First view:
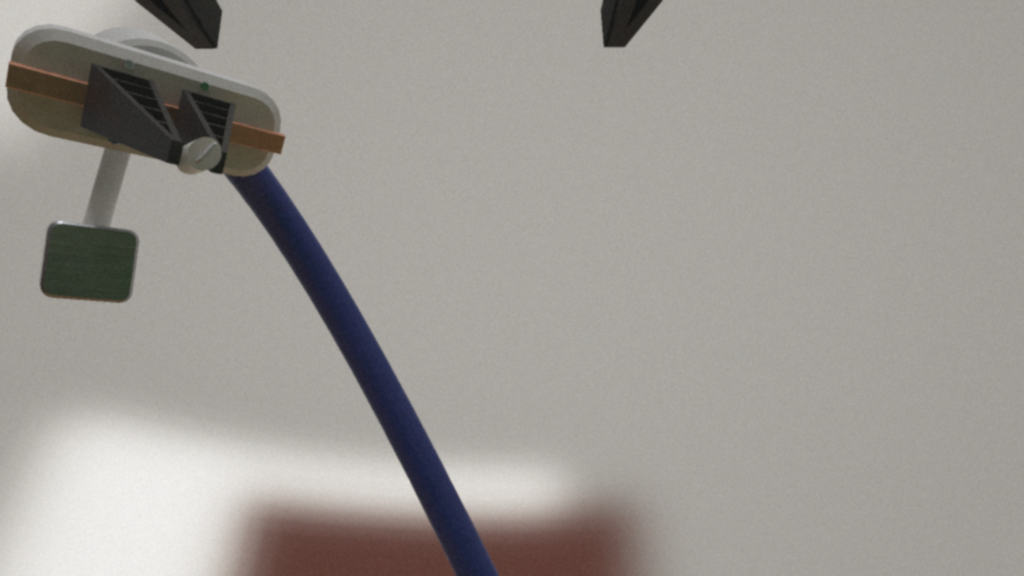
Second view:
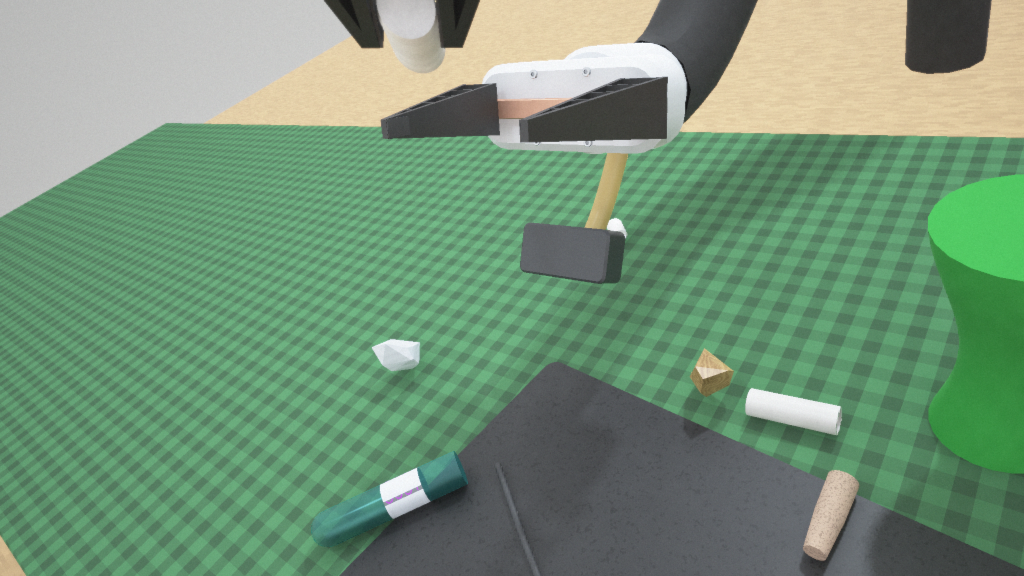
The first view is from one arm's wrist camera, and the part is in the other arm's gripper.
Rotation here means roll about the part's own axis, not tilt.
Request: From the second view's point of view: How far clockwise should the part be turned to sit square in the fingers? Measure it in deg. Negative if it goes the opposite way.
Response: 31
